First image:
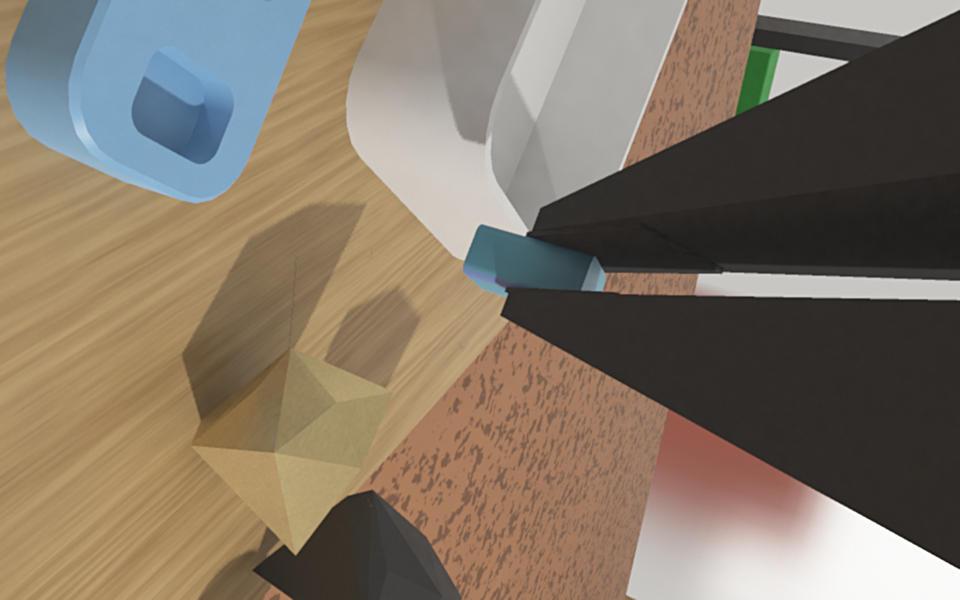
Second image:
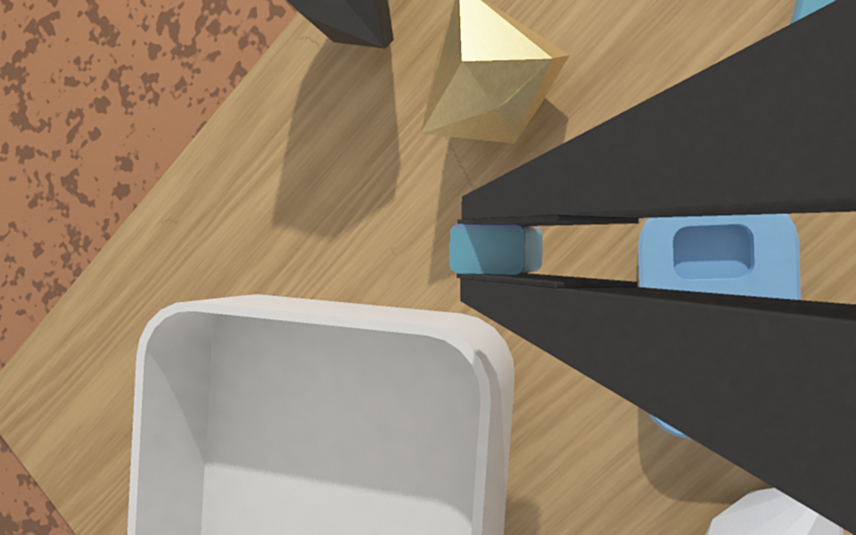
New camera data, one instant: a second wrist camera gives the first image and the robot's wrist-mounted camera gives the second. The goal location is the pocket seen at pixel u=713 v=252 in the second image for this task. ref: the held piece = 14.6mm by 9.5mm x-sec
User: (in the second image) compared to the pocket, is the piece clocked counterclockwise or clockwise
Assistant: clockwise
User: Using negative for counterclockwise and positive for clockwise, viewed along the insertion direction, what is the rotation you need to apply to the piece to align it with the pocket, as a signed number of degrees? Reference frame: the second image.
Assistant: -3.2°
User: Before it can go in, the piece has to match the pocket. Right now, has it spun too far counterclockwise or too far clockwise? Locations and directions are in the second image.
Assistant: clockwise
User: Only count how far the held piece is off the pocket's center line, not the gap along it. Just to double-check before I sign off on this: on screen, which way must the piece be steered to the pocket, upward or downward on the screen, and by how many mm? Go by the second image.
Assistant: Downward, 0.7 mm
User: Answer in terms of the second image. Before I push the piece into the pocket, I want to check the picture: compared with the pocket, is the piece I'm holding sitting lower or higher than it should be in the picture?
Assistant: higher
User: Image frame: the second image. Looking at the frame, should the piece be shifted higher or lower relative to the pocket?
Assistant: Lower
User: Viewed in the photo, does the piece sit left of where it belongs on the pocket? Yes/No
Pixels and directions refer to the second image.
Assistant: Yes
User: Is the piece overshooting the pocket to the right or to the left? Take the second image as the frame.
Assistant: left
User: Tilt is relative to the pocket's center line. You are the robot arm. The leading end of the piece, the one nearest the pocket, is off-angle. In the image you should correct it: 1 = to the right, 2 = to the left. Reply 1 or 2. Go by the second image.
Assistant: 2
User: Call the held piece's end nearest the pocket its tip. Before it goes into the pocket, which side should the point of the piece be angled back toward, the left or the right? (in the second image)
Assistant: It should be angled back toward the left.
